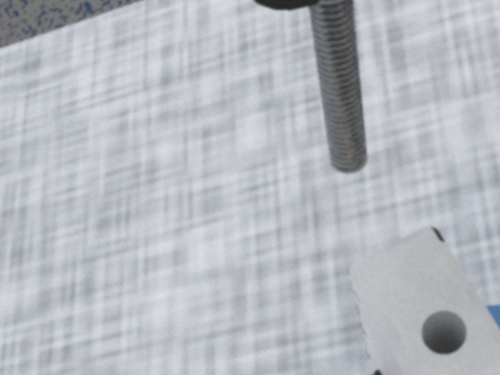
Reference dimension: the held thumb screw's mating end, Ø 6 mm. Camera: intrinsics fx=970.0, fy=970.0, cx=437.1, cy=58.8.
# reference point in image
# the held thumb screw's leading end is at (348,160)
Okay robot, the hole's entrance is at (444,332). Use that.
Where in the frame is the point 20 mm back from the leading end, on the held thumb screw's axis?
(338,68)

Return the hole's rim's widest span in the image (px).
46

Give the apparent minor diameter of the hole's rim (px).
44

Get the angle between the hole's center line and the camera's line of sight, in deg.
21

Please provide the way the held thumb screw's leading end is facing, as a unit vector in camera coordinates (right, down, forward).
[0.01, 0.71, 0.70]

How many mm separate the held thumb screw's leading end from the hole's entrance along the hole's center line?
2.1 mm

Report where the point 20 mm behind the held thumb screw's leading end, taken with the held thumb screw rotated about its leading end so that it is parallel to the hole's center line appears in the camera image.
(336,84)

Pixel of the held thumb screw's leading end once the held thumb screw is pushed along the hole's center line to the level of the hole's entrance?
(350,167)

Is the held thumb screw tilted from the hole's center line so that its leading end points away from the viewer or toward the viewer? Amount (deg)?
8° toward

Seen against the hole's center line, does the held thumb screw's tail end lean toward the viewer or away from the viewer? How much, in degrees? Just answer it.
8° away

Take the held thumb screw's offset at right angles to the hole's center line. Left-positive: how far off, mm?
10.9 mm

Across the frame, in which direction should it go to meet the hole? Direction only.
right

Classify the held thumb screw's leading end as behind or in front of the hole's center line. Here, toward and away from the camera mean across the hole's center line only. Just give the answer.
Behind

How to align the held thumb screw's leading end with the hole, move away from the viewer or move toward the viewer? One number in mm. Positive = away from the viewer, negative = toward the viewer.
-28.1
